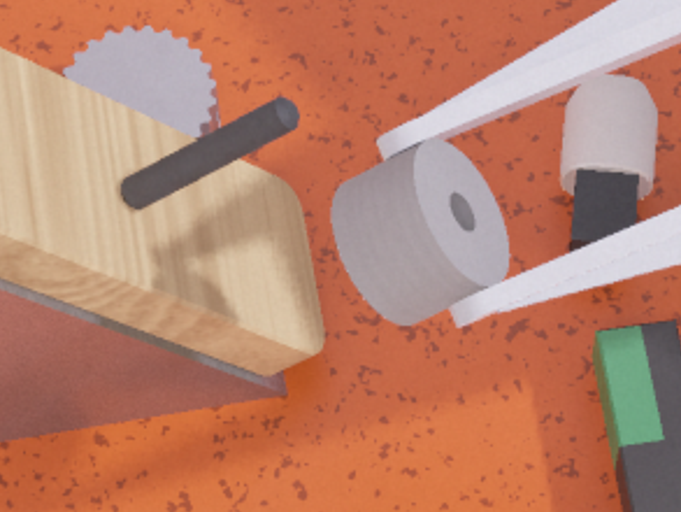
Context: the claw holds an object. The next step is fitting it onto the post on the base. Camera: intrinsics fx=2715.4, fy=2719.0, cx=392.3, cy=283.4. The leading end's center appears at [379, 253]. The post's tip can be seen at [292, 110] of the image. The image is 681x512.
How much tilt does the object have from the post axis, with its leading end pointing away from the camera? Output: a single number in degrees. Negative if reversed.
0
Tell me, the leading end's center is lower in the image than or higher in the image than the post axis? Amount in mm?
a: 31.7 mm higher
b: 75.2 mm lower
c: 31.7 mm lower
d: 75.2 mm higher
c
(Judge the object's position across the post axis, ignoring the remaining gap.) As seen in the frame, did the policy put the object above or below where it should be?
Below
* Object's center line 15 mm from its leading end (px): [443, 221]
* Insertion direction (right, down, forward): [-0.80, 0.38, 0.47]
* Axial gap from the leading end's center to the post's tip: 7.3 mm
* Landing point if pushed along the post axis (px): [349, 267]
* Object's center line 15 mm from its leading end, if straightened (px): [443, 222]
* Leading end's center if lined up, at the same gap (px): [322, 94]
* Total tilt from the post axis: 0 degrees
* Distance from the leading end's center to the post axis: 32.8 mm
